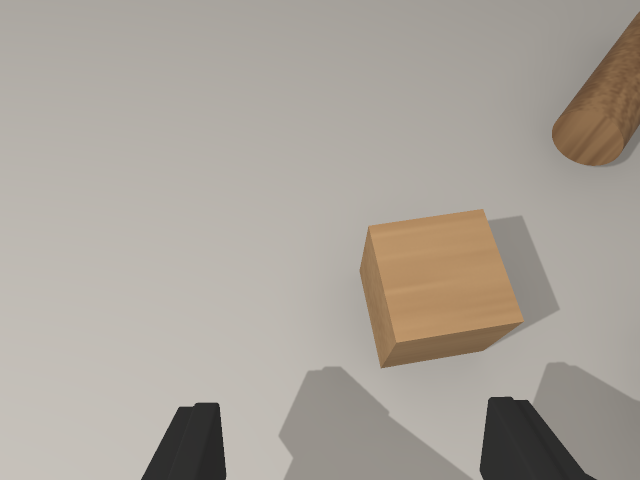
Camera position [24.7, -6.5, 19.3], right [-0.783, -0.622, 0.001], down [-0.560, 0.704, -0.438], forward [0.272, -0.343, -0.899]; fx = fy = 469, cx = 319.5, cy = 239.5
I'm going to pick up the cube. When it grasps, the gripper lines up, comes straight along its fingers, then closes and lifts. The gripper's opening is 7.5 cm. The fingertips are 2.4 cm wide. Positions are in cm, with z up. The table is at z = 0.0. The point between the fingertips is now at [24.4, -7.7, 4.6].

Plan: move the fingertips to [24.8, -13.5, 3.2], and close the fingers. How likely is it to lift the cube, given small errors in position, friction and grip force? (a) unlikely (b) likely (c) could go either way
b

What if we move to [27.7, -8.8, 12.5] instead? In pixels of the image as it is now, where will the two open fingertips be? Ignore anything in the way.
[38, 220] and [494, 213]

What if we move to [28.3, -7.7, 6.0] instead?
[115, 345] and [379, 340]

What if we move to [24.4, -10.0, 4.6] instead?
[276, 375] and [521, 370]

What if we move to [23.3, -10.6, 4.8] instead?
[317, 382] and [566, 378]

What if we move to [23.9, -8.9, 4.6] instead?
[264, 417] and [518, 411]
